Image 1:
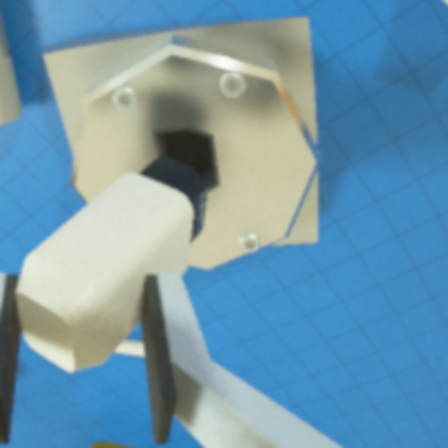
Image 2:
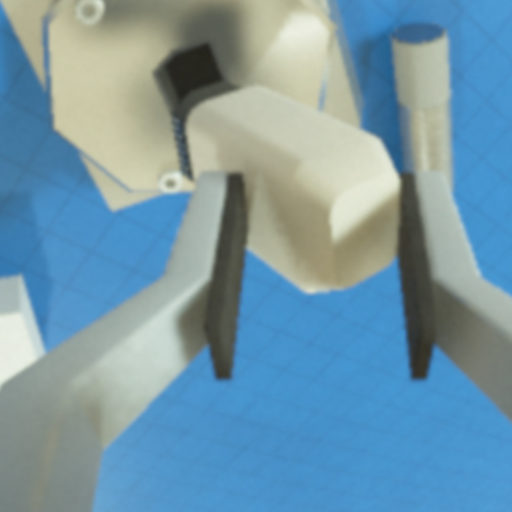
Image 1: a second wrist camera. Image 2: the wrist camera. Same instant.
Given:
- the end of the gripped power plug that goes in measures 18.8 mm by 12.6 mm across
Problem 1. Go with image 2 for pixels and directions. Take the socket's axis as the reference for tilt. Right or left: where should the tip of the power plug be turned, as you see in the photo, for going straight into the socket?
right
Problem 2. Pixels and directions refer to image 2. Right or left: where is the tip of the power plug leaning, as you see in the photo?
left
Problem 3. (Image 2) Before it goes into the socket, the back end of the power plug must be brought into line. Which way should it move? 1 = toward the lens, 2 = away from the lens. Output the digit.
2
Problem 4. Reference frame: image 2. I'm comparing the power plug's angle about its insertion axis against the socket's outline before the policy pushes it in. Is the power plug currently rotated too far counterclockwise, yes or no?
No.
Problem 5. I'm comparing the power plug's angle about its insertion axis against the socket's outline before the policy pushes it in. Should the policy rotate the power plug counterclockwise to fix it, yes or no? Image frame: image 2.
Yes.
